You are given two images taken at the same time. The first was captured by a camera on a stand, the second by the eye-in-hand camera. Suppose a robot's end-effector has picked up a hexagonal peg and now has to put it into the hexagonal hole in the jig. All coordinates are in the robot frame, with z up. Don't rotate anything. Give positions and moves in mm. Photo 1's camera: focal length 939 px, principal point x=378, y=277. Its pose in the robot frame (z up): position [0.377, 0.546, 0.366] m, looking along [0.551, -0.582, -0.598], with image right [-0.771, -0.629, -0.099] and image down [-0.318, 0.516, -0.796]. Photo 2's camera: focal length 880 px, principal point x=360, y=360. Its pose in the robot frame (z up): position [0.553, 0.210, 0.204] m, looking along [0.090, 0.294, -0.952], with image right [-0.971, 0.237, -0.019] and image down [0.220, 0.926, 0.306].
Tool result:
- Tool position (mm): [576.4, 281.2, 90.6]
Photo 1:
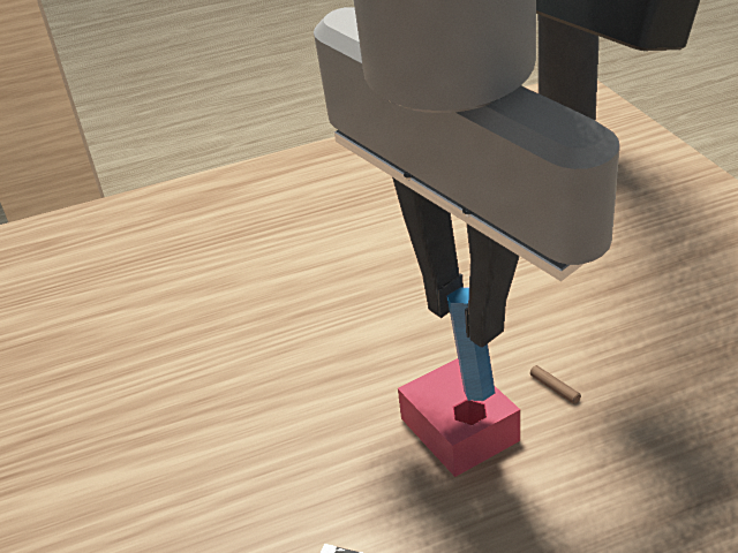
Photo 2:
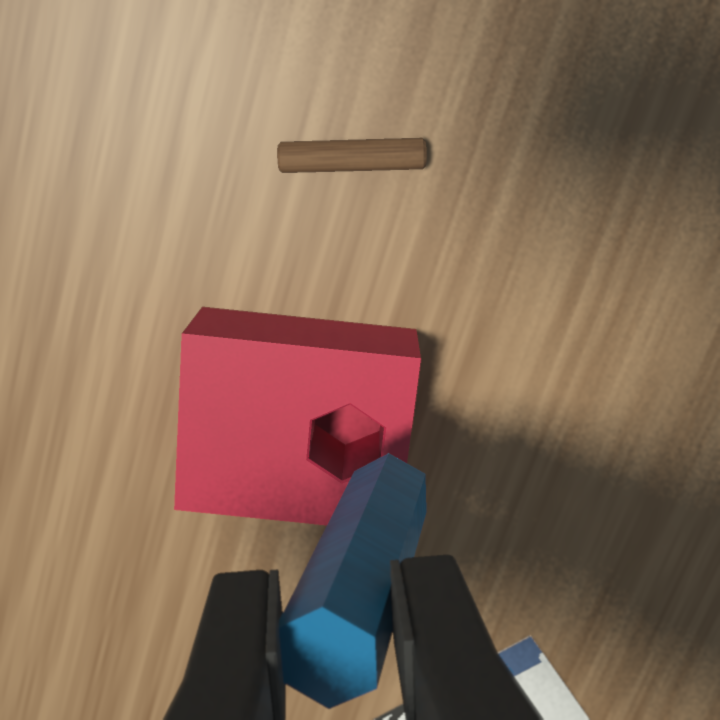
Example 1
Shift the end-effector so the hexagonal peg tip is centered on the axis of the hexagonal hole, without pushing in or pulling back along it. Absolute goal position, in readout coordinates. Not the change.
[585.1, 278.1, 90.6]
